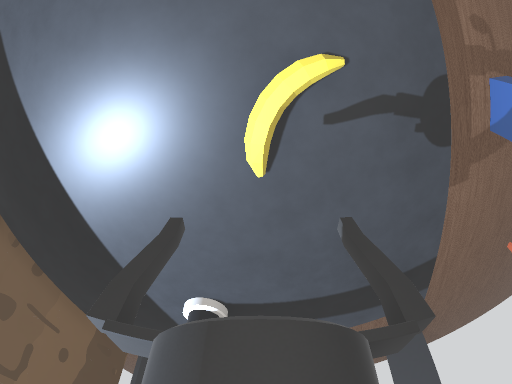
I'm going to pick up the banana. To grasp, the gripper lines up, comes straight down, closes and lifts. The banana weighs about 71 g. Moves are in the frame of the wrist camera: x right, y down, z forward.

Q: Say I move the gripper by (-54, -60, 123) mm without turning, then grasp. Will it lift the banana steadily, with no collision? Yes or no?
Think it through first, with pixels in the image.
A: Open fingertips: (171, 159) and (255, 157)
Their height above the table: 5 mm
Way in: a finger hits the banana at (255, 158).
Answer: No

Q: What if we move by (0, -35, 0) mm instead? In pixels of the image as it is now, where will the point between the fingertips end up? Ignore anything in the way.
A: (261, 168)

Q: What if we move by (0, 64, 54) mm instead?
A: (259, 287)
